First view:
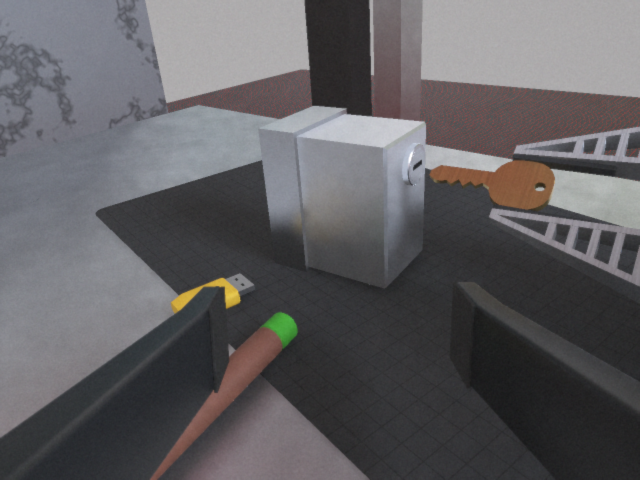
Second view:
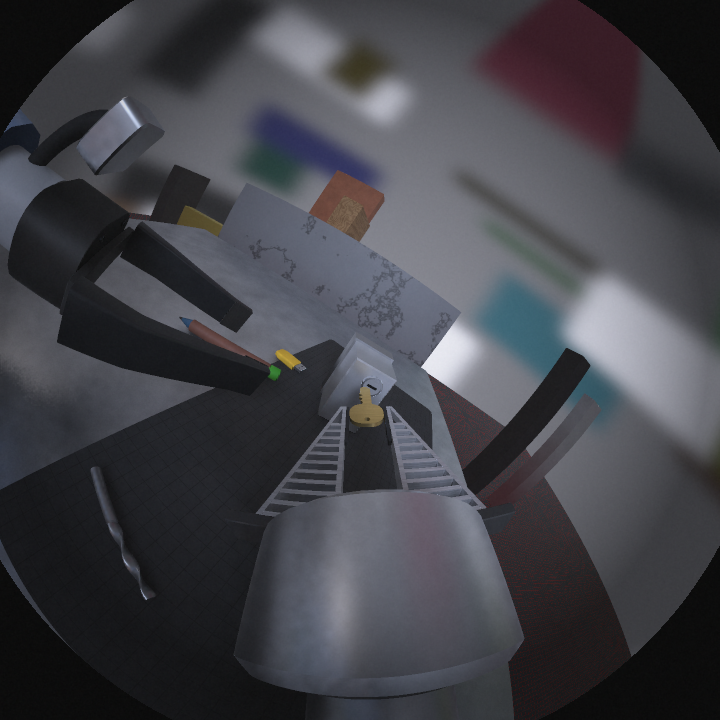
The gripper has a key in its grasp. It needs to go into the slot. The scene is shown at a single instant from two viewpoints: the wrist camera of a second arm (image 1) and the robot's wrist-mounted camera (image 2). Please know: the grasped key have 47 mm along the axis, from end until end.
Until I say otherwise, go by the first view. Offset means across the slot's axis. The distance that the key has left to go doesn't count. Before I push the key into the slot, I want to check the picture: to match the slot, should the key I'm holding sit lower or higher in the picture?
higher
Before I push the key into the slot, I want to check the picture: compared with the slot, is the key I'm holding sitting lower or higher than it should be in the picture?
lower
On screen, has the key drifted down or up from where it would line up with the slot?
Down
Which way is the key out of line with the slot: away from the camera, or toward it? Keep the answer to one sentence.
It is out of line toward the camera.
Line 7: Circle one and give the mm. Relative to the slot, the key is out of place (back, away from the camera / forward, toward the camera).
Forward, toward the camera, 7.9 mm
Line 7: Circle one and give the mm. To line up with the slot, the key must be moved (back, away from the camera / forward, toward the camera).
Back, away from the camera, 7.9 mm
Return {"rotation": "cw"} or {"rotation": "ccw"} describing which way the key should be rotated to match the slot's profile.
{"rotation": "cw"}
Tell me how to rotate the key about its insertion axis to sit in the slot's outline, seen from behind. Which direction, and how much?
Clockwise, 32 degrees
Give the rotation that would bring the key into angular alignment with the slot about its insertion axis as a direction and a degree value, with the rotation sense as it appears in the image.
clockwise 32 deg
